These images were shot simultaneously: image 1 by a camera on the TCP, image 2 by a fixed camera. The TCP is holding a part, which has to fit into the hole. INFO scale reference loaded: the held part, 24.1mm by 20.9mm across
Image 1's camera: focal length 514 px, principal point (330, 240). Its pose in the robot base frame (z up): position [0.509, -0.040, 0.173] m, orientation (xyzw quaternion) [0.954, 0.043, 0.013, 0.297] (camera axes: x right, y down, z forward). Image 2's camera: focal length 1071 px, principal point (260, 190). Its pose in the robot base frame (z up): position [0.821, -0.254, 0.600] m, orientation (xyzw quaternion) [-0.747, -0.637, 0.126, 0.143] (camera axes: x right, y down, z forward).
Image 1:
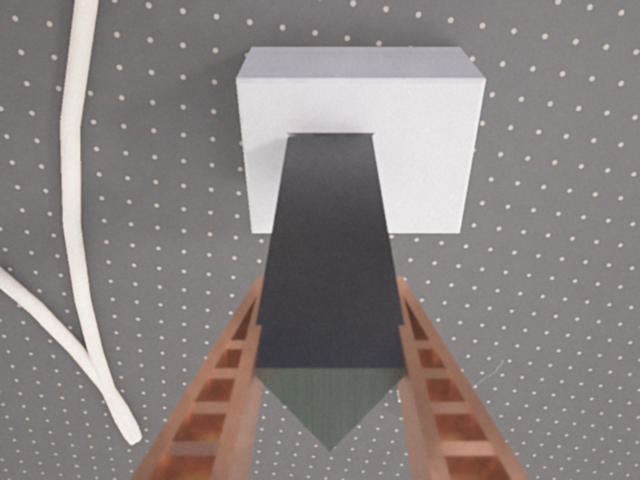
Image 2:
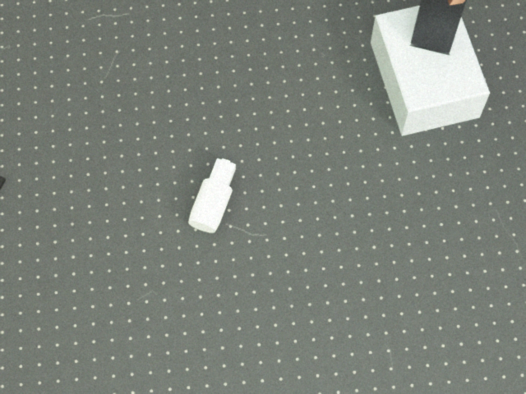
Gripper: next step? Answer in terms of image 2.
It's lined up and straight, so push it straight in.
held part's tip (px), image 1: (330, 159)
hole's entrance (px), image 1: (330, 156)
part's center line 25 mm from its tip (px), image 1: (330, 202)
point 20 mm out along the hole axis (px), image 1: (330, 189)
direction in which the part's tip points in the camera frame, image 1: [0.00, -0.57, 0.82]
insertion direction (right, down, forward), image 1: [0.00, -0.57, 0.82]
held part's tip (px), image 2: (432, 38)
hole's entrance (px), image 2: (432, 40)
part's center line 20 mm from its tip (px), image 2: (437, 21)
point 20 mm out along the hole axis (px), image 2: (436, 23)
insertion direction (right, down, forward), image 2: [0.01, 0.37, 0.93]
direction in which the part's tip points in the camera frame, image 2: [0.01, 0.37, 0.93]
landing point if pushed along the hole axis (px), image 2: (432, 40)
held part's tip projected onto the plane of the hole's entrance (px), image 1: (330, 156)
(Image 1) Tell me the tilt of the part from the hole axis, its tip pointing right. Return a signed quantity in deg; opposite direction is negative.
0.0
